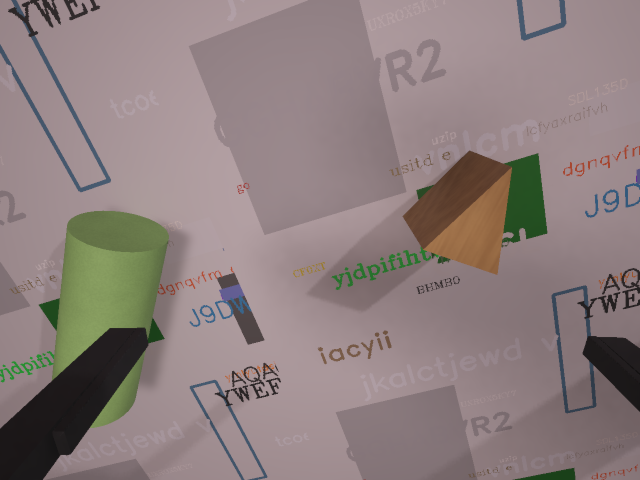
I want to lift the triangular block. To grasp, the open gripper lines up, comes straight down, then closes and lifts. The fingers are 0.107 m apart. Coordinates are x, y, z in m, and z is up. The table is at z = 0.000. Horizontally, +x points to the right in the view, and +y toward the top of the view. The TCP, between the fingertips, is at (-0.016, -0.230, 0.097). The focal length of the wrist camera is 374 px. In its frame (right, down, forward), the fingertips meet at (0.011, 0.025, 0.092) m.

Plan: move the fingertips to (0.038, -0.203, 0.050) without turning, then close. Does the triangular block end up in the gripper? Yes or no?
No

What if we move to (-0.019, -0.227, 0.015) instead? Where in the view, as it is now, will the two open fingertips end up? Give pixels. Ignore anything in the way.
(221, 220) and (459, 223)

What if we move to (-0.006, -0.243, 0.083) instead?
(210, 342) and (575, 349)
